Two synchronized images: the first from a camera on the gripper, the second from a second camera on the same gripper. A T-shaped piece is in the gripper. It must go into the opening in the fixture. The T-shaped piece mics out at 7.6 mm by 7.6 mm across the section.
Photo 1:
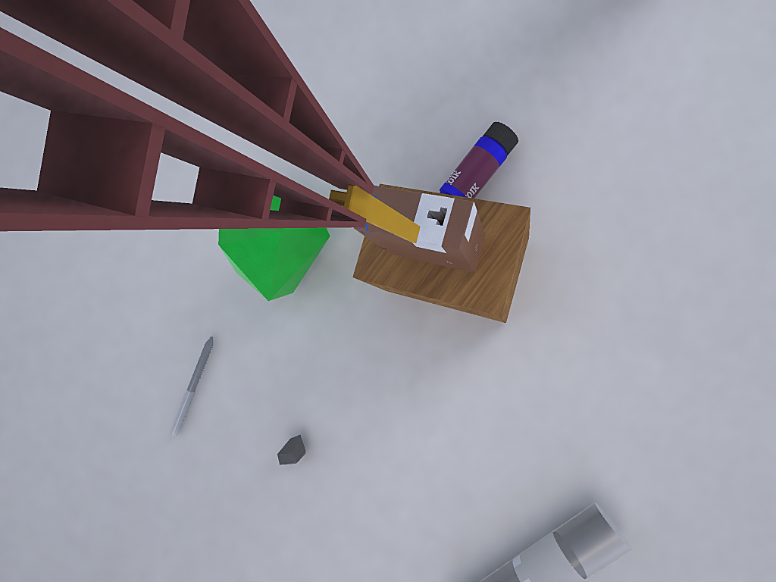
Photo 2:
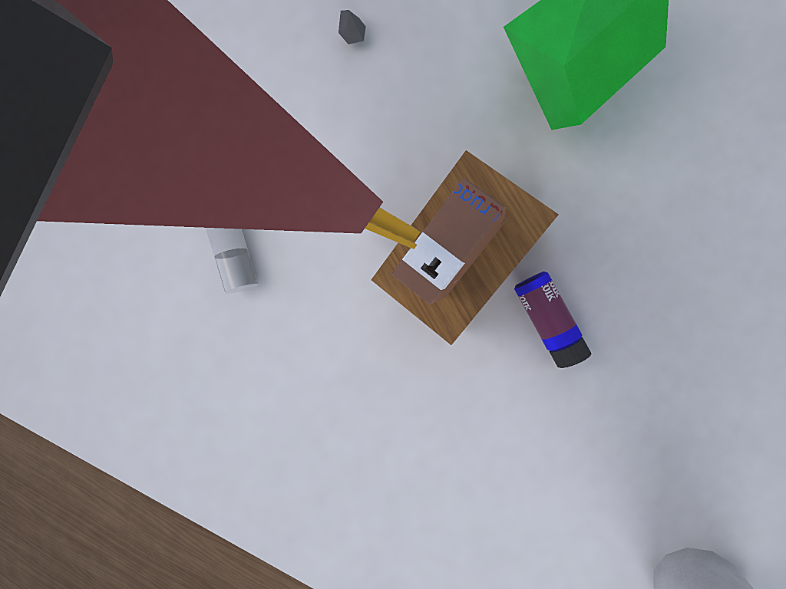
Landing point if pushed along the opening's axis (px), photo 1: (417, 240)
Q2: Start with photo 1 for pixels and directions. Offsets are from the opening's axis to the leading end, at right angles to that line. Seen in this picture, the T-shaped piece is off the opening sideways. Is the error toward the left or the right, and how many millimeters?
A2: Toward the left, 9.3 mm
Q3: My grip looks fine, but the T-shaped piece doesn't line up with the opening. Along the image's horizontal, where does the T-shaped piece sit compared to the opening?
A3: To the left of it.
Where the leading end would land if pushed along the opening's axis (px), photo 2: (418, 239)
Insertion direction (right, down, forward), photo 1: [0.33, 0.14, 0.93]
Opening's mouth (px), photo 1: (436, 215)
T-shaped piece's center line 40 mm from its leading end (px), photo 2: (377, 219)
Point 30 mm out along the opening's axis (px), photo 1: (420, 191)
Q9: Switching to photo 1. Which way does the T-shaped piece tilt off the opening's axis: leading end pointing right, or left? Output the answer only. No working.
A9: Right
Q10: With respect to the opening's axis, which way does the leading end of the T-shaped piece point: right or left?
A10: Right
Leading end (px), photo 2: (413, 237)
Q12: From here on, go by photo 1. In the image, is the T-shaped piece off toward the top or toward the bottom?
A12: Bottom
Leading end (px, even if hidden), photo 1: (410, 233)
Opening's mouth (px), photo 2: (432, 266)
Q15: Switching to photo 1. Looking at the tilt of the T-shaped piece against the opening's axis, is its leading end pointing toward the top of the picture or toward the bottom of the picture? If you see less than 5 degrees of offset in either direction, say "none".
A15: Up
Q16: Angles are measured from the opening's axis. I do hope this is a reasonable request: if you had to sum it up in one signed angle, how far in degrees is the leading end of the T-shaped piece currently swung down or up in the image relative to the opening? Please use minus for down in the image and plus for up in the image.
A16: +7°
